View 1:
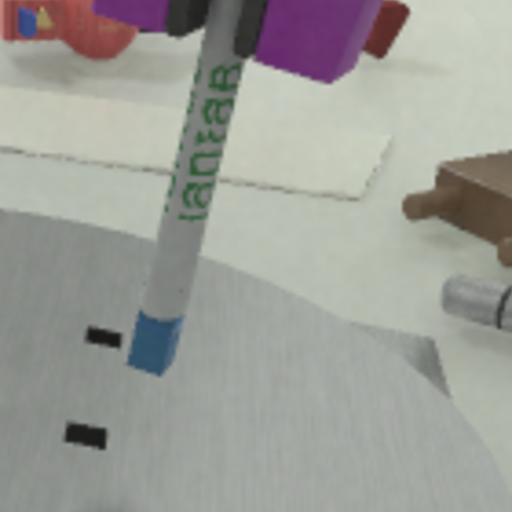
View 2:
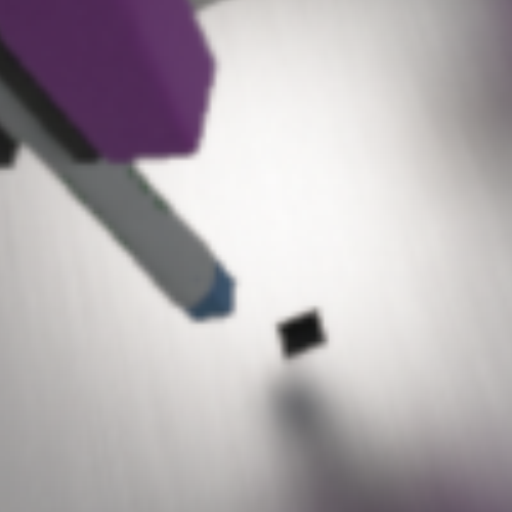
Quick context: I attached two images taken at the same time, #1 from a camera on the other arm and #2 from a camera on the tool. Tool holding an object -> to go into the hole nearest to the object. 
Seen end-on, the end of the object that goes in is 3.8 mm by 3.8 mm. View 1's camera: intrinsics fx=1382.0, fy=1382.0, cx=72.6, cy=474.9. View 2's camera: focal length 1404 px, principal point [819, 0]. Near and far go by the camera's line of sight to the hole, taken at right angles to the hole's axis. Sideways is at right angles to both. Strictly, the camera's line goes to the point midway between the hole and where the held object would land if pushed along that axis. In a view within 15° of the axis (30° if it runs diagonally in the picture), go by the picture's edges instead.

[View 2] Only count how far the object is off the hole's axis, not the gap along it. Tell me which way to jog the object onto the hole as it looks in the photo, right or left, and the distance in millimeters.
Right, 4.1 millimeters

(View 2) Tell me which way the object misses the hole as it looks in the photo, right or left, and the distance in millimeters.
Left, 4.1 millimeters

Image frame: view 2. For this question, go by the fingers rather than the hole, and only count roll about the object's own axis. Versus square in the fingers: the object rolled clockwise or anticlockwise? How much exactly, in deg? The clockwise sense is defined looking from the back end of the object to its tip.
Unclear from this view: probably between 26 deg clockwise and 11 deg anticlockwise. A closer look or another angle would help.

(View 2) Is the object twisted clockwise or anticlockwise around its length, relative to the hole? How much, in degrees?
Unclear from this view: probably between 38 deg clockwise and 1 deg clockwise. A closer look or another angle would help.
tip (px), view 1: [149, 364]
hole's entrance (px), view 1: [86, 435]
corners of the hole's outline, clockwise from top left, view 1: [68, 421], [107, 429], [104, 449], [64, 441]
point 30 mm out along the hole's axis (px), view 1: [144, 169]
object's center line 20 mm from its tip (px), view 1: [193, 180]
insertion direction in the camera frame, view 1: [-0.18, 0.84, 0.52]
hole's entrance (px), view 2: [301, 333]
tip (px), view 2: [216, 302]
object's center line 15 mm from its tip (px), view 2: [153, 234]
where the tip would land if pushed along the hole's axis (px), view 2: [252, 342]
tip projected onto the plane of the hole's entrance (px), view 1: [129, 449]

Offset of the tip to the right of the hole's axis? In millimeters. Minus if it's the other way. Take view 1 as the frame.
4.8

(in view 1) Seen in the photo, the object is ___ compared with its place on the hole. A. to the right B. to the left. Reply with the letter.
A
